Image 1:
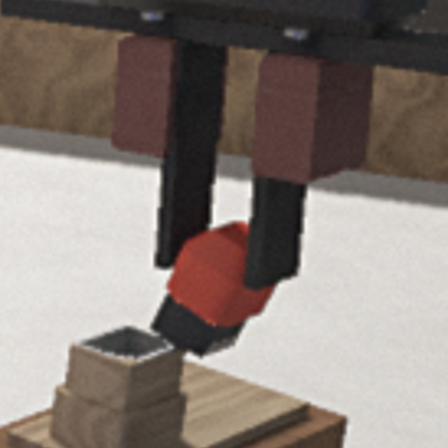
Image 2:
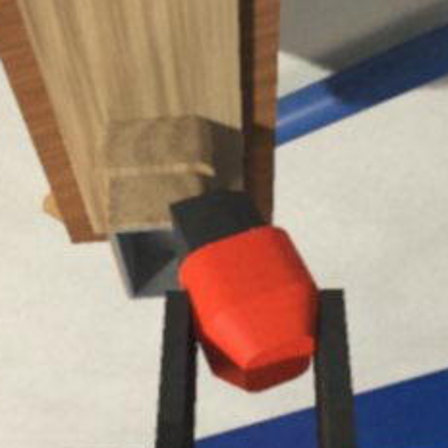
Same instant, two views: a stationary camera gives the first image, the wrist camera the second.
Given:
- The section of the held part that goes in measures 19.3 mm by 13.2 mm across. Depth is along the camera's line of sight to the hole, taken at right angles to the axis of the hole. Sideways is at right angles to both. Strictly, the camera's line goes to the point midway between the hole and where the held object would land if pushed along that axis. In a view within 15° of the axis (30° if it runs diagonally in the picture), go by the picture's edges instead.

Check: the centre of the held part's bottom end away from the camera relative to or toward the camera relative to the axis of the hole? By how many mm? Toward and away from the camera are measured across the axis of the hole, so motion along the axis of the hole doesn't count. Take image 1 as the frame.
Away, 5.2 mm
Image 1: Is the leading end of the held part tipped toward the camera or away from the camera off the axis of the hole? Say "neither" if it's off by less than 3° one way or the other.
Away
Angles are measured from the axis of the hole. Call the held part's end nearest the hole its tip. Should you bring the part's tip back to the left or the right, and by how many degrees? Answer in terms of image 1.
The right, 15°
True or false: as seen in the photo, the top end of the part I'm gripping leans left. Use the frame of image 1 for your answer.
False
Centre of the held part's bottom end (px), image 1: [194, 336]
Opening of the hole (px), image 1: [128, 343]
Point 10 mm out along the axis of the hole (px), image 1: [135, 302]
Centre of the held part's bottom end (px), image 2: [212, 229]
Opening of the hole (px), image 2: [163, 264]
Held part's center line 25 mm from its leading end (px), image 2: [271, 350]
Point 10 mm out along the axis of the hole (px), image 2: [164, 310]
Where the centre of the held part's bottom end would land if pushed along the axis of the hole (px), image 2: [211, 219]
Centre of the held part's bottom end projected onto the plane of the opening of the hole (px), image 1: [193, 345]
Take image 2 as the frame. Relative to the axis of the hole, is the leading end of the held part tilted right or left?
Left
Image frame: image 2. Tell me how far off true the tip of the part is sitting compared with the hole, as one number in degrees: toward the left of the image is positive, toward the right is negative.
17°
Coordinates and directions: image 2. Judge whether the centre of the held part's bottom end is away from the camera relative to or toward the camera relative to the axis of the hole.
Toward
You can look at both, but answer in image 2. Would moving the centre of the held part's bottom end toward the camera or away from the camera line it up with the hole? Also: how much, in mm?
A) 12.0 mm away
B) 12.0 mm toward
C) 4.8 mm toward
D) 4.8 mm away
A
